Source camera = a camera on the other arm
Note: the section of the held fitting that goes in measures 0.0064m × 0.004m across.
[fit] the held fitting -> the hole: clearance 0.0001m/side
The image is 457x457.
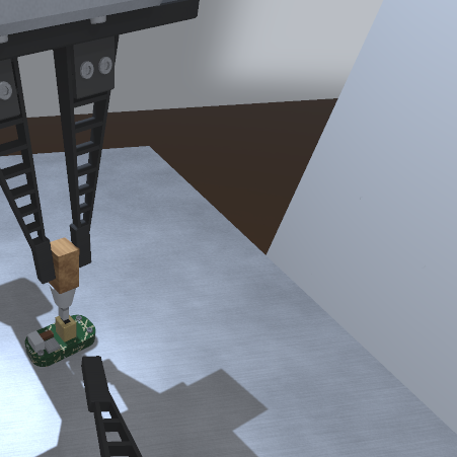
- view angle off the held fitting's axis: 47°
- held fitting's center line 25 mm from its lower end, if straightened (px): [62, 285]

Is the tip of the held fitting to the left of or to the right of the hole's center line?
left

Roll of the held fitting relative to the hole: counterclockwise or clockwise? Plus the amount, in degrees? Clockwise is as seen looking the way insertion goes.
Can't tell exactly from this view: probably between 20° clockwise and 13° counterclockwise. A closer look or another angle would help.

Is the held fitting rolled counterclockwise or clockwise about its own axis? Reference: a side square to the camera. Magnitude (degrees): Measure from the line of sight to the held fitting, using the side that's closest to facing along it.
Hard to tell from this view: probably between 3° counterclockwise and 37° counterclockwise. I'd look again from closer, or from another side.

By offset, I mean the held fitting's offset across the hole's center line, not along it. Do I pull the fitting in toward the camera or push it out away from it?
Push it out away from the camera, 3.6 mm.

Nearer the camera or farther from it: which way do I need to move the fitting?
Farther from it.
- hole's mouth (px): [65, 319]
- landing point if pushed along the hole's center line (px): [63, 323]
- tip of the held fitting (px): [63, 316]

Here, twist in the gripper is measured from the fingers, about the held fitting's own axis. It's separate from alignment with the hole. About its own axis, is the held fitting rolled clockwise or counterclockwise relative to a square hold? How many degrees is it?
Hard to tell from this view: probably between 24° clockwise and 10° counterclockwise. I'd look again from closer, or from another side.
